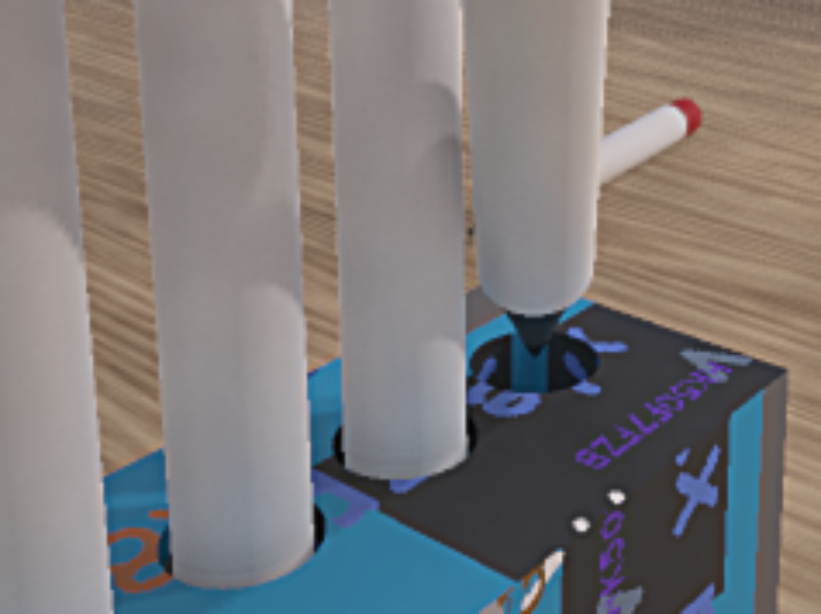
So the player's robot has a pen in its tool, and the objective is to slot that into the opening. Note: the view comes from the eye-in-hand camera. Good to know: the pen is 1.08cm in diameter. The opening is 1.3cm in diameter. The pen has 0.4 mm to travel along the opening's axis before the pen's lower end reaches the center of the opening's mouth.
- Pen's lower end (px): (534, 352)
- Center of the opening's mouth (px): (534, 360)
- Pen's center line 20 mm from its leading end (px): (535, 237)
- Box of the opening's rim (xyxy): [469, 330, 599, 393]
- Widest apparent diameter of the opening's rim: 130 px
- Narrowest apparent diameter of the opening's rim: 63 px
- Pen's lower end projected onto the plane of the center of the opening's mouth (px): (534, 356)
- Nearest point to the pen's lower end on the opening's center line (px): (534, 356)
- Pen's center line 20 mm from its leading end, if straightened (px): (535, 164)

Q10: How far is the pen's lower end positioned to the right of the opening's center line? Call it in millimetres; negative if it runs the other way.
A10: 0.0

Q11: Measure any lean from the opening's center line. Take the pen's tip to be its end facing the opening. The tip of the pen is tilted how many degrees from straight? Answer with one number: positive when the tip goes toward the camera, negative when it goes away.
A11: -32°

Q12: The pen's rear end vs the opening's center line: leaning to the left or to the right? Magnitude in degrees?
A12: 0 degrees

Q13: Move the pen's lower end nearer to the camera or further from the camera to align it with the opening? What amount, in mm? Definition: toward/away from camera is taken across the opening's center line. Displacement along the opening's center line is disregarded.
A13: 0.8 mm nearer
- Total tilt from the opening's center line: 32 degrees
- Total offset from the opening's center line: 0.8 mm
